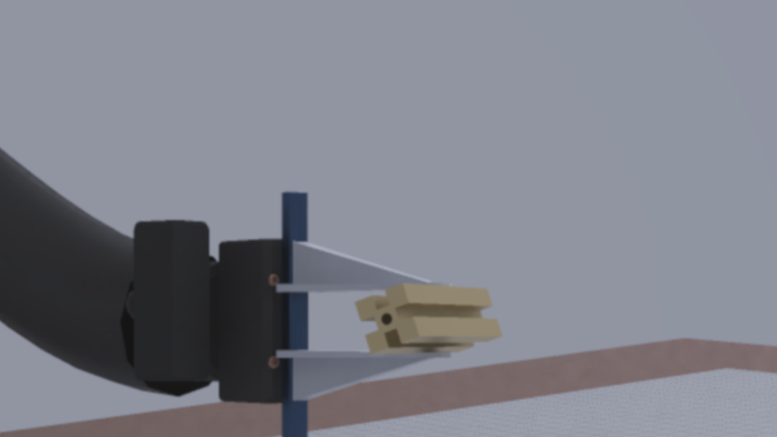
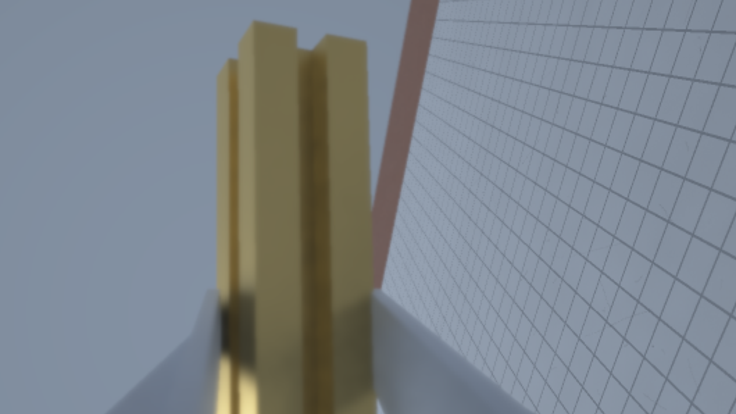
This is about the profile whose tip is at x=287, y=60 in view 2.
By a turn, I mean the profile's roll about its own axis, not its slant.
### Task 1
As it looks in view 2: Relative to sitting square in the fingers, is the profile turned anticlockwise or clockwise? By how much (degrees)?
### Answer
19° clockwise
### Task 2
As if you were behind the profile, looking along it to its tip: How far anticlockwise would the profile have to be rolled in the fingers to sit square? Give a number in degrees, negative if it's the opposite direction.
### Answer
19
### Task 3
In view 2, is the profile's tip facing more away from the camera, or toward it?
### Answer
away
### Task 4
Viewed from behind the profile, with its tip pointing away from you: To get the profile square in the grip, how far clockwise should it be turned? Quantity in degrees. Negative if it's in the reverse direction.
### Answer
-19
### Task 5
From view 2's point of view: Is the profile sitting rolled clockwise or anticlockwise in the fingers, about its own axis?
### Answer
clockwise
